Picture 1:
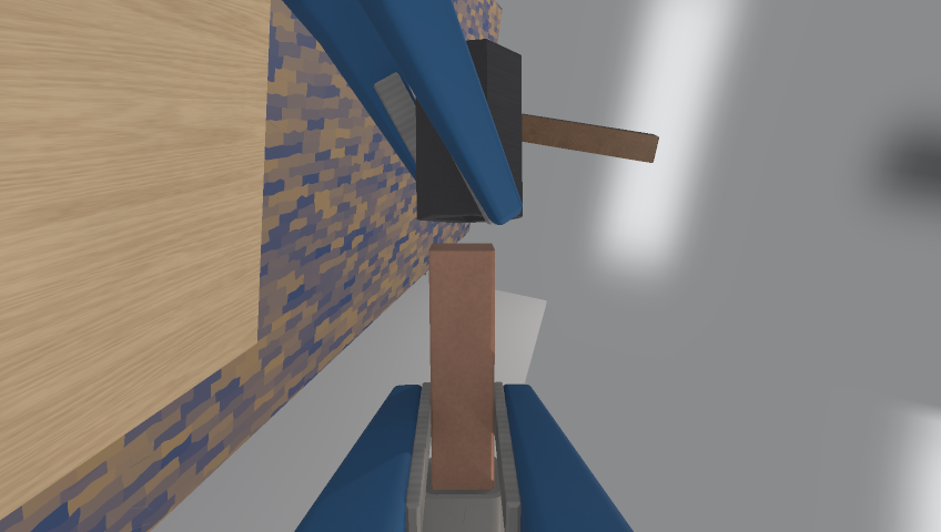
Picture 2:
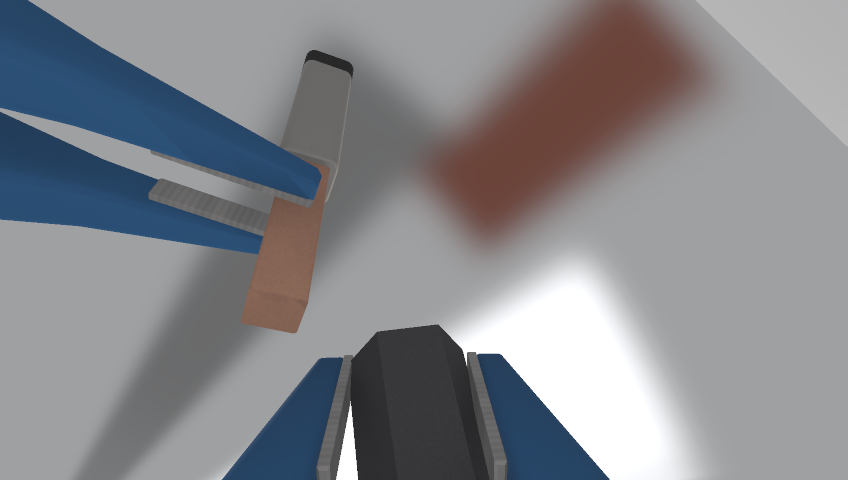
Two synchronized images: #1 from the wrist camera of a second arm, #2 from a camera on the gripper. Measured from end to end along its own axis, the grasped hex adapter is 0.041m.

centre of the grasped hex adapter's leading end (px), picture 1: (468, 218)
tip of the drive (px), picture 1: (461, 246)
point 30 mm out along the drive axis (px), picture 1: (461, 92)
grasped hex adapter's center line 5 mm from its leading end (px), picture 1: (468, 199)
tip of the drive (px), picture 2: (273, 312)
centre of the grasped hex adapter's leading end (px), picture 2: (405, 355)
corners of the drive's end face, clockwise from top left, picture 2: (248, 288), (308, 301), (296, 334), (240, 323)
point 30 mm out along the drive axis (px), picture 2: (244, 444)
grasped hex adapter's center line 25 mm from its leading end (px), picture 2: (425, 462)
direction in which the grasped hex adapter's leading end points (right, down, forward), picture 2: [-0.18, -0.72, 0.67]
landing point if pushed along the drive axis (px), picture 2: (405, 344)
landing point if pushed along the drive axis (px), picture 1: (468, 231)
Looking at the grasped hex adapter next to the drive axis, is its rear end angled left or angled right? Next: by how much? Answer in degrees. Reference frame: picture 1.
0°
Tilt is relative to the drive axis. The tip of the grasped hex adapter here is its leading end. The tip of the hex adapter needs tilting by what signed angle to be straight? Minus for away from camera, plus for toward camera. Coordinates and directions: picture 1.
-9°
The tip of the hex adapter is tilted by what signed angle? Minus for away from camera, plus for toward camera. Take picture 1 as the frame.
+9°
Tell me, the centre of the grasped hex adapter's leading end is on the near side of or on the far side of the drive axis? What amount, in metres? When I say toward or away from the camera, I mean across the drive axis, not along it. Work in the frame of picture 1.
far side, 0.0318 m
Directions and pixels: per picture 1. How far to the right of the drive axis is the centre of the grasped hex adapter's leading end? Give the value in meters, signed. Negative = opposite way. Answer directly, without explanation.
+0.0015
